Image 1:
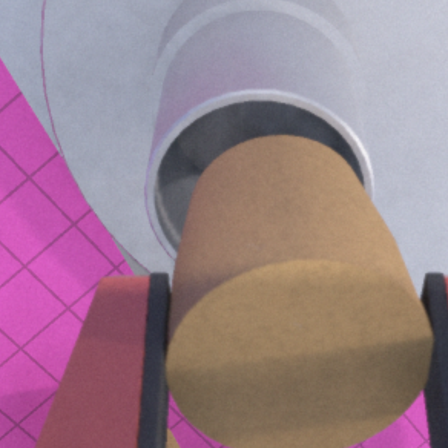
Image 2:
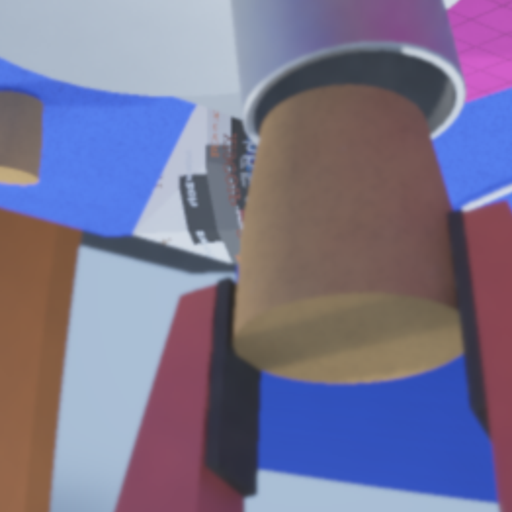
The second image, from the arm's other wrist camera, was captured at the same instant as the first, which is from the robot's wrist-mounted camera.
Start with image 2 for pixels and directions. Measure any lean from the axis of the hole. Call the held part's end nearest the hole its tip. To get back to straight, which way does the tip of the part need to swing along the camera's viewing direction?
Toward the camera
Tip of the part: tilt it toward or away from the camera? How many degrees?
Toward, 4°
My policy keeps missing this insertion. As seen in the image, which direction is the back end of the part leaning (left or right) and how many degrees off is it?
Left, 5 degrees
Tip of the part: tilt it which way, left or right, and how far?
5° to the left
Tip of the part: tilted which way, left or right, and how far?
5° to the right
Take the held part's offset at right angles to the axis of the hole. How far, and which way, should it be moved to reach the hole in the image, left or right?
2.3 mm right
